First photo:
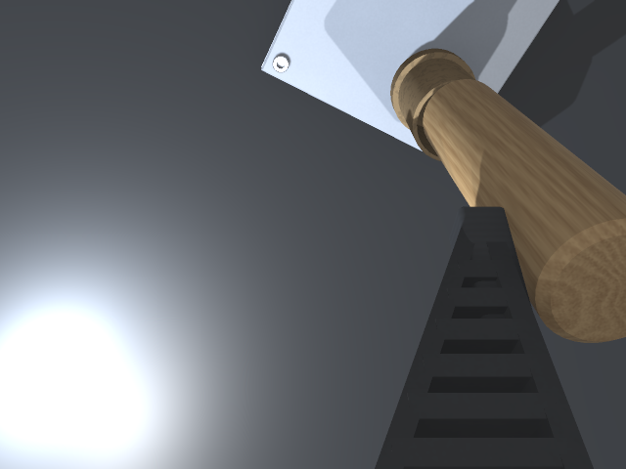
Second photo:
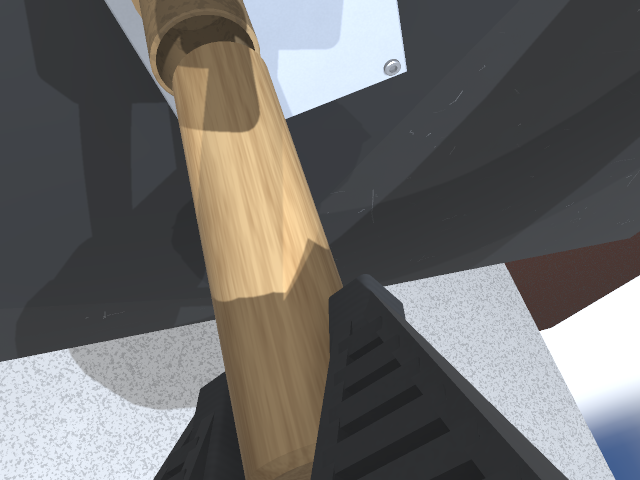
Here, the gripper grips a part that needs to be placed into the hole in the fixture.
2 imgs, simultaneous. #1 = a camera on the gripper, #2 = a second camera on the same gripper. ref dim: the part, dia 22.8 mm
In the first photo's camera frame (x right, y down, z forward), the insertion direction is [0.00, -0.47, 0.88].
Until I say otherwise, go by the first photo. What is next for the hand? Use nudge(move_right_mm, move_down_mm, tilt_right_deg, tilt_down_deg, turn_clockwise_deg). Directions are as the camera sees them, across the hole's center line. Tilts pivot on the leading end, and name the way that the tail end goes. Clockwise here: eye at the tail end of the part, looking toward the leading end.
nudge(-0.1, 3.3, -1, 0, 0)
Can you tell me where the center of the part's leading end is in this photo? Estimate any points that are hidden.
[460, 116]
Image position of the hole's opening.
[455, 123]
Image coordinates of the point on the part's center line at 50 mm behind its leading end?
[518, 181]
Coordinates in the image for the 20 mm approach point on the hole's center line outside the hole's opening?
[471, 144]
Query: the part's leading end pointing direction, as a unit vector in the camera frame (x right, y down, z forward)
[-0.02, -0.47, 0.88]
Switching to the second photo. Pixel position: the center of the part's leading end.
[220, 79]
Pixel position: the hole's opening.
[206, 60]
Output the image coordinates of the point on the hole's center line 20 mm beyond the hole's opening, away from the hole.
[221, 114]
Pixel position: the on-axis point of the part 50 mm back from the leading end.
[264, 245]
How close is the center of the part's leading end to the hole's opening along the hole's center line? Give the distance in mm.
4.5 mm
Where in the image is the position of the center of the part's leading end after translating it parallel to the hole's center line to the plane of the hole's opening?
[217, 68]
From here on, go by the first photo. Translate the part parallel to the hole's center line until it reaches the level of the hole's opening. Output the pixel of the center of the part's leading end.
[456, 112]
